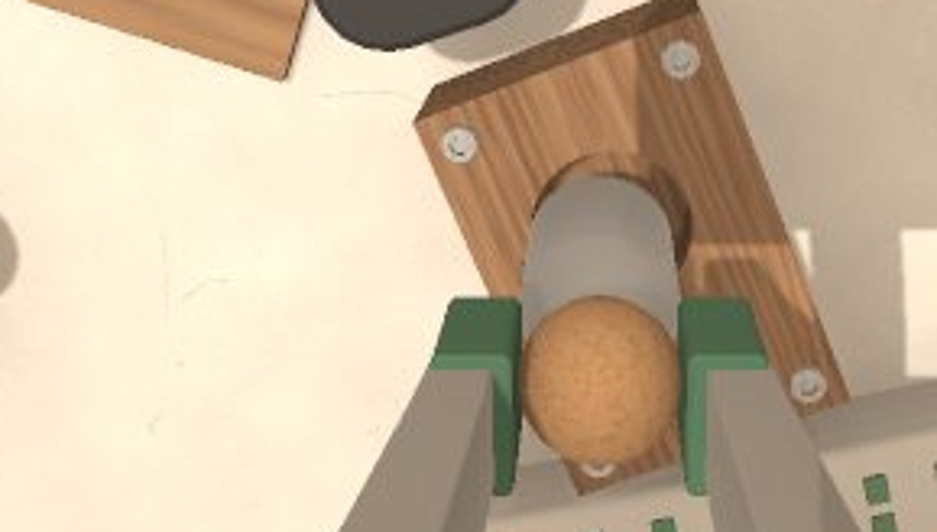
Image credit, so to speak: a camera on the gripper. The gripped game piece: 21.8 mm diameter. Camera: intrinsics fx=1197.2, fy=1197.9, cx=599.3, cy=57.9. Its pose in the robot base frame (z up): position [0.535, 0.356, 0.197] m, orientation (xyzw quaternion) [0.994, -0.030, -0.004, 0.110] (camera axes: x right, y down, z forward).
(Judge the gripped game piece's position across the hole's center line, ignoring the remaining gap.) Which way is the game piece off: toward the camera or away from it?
Away from the camera, 1.6 mm.
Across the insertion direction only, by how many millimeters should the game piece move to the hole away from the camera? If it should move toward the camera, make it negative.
-1.6 mm
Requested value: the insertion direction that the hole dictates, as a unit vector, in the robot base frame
[0.00, 0.00, -1.00]
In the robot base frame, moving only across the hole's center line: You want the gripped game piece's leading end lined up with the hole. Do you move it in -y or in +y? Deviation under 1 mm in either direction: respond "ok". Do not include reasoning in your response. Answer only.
+y
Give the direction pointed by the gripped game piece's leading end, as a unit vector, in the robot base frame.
[0.00, 0.03, -1.00]
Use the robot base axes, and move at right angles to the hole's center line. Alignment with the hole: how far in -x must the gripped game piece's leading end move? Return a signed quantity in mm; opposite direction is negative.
-1.9
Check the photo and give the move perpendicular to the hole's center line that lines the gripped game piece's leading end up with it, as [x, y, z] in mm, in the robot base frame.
[1.9, 1.5, 0.0]
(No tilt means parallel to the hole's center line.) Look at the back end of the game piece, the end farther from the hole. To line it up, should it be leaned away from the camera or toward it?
Toward it
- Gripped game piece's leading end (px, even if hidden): (600, 242)
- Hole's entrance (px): (611, 228)
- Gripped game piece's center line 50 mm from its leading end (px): (599, 418)
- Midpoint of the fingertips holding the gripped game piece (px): (599, 360)
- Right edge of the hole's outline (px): (692, 227)
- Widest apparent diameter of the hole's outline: 162 px
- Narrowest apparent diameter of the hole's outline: 152 px
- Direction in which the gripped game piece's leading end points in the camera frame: [0.00, -0.24, 0.97]
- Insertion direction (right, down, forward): [0.00, -0.22, 0.98]
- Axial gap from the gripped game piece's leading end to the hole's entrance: 1.4 mm
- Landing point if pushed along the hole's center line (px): (600, 239)
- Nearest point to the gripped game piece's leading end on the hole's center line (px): (612, 232)
